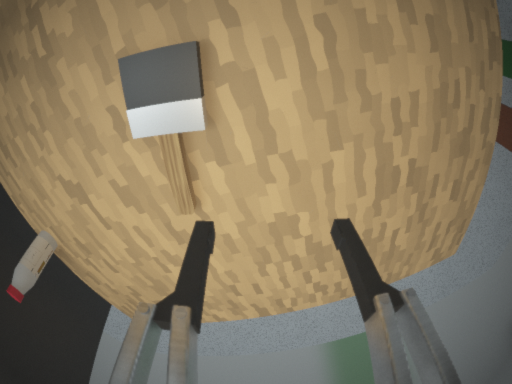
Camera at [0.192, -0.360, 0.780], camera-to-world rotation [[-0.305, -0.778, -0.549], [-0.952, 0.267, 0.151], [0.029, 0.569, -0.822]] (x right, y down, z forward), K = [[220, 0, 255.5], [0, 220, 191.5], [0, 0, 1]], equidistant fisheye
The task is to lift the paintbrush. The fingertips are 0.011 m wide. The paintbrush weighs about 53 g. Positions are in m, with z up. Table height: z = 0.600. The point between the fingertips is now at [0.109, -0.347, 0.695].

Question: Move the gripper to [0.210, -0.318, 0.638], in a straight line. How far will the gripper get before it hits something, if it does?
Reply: All the way
